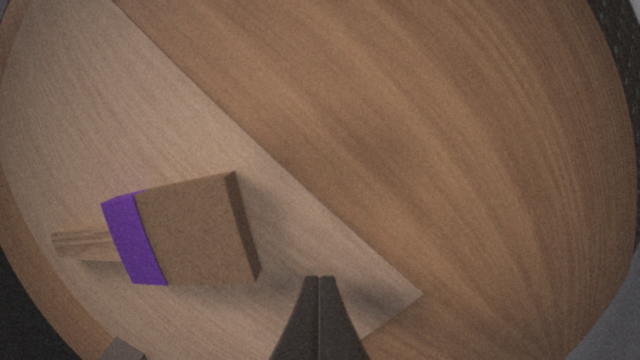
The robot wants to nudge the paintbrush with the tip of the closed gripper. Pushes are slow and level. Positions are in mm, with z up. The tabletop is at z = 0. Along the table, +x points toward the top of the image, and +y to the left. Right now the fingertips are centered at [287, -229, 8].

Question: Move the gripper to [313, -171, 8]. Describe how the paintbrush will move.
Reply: It slides, and turns counterclockwise by about 10° (seen from above).

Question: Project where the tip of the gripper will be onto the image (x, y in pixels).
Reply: [178, 222]

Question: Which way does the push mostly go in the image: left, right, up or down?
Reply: left

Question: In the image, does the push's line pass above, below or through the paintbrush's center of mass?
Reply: Above it

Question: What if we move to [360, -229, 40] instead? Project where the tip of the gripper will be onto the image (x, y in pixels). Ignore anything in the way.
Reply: [319, 68]

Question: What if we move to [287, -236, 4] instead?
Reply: [336, 279]

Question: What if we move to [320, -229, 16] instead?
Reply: [319, 218]

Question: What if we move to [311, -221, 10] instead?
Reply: [299, 236]
